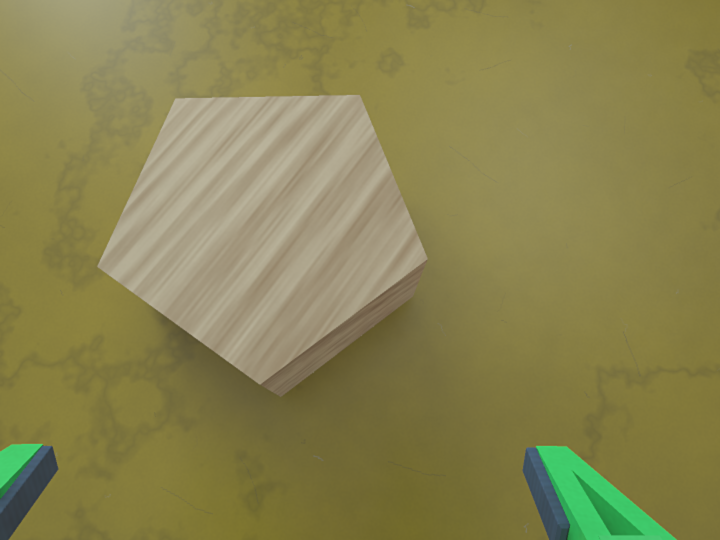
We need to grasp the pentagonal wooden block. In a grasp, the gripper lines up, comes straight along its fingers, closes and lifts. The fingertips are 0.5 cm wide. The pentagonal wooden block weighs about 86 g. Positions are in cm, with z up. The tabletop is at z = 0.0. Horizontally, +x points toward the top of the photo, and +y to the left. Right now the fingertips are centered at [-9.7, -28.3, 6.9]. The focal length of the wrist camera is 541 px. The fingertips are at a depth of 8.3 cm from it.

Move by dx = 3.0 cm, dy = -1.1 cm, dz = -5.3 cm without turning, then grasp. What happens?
A finger hits the pentagonal wooden block on the way in.

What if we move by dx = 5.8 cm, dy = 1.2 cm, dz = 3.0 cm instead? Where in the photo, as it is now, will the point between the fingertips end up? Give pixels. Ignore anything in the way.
[190, 6]
